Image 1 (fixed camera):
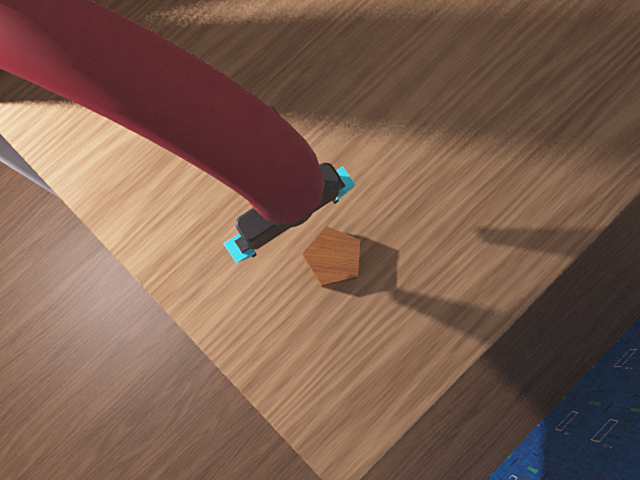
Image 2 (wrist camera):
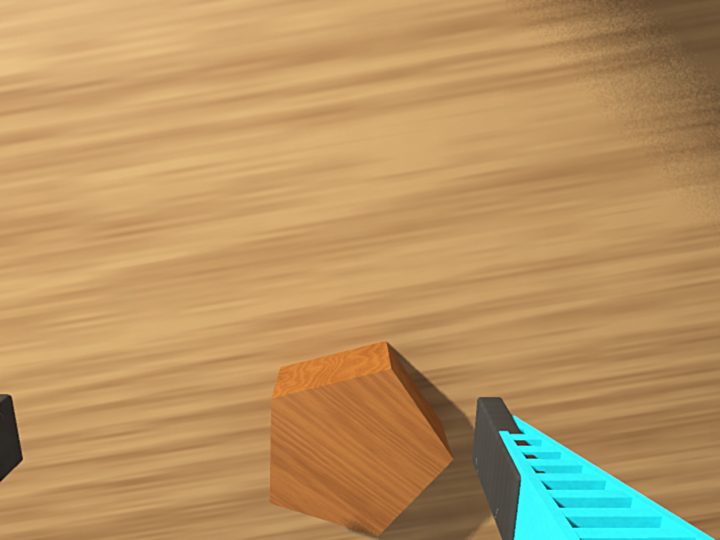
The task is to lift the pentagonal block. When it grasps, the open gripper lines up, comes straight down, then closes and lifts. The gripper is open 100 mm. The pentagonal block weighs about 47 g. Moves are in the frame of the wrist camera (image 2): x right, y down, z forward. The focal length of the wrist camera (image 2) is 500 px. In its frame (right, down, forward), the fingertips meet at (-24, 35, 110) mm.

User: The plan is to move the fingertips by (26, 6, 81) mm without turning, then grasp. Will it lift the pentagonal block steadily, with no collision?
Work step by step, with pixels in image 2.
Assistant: Open fingertips: (232, 375) and (493, 377)
Their height above the table: 7 mm
Way in: clear.
The fingers overlap it by 17 mm from their tips.
Width at the pads: 52 mm
Once gripped, the pads press on it about 20° from head-on.
Weight: about 47 g
Center of mass: (352, 436), 24 mm horizontally from the middle of where it's gripped
The pads can hold that.
Answer: Yes

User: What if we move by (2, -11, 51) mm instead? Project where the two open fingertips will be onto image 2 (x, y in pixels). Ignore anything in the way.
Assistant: (133, 342) and (444, 345)

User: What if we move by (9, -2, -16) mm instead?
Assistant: (10, 444) and (543, 445)

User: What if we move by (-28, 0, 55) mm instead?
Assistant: (49, 374) and (353, 376)

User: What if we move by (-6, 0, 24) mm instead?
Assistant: (58, 399) and (432, 401)

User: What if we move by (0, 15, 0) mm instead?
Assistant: (19, 497) and (474, 497)
